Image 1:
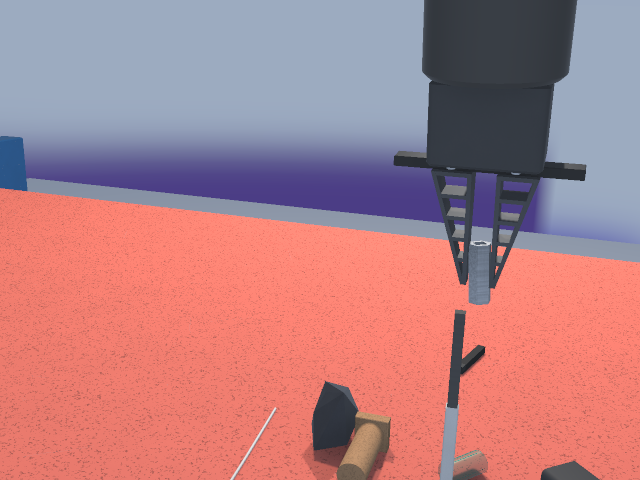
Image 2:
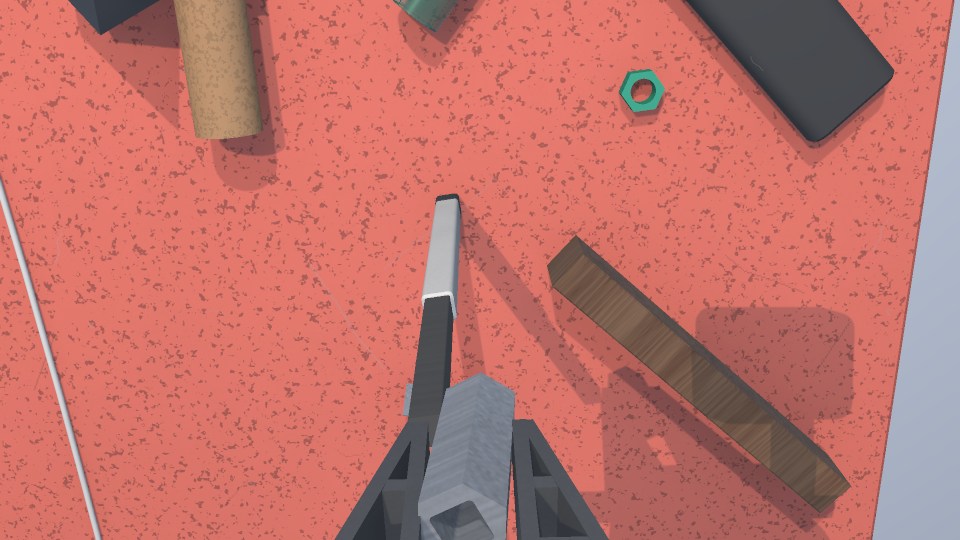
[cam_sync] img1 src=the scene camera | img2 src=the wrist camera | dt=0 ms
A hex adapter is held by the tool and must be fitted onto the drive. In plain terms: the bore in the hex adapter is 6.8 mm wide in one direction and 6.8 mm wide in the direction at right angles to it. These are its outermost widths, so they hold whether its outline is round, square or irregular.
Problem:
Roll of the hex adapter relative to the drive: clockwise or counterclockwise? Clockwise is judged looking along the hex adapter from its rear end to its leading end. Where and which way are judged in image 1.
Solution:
counterclockwise

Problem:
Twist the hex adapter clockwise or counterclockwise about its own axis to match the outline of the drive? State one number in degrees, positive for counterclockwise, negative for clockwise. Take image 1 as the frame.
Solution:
-20

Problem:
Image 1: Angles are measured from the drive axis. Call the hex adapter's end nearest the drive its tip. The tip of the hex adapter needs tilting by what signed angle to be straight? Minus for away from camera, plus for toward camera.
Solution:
-2°

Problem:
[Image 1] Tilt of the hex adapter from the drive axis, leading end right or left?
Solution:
right

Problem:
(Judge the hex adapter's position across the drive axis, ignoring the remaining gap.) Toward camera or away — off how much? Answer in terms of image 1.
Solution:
6 mm away from the camera.

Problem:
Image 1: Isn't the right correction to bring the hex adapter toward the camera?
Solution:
Yes
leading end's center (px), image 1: [479, 301]
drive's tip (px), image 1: [460, 311]
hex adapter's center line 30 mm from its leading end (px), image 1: [479, 253]
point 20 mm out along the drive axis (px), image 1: [463, 279]
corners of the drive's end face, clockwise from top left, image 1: [455, 309], [465, 310], [465, 314], [454, 313]
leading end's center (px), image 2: [480, 407]
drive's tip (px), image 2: [427, 431]
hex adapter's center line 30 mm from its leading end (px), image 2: [465, 503]
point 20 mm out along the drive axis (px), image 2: [421, 493]
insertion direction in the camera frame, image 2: [-0.01, -0.32, 0.95]
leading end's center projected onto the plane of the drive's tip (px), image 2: [480, 393]
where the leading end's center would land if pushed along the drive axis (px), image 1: [478, 310]
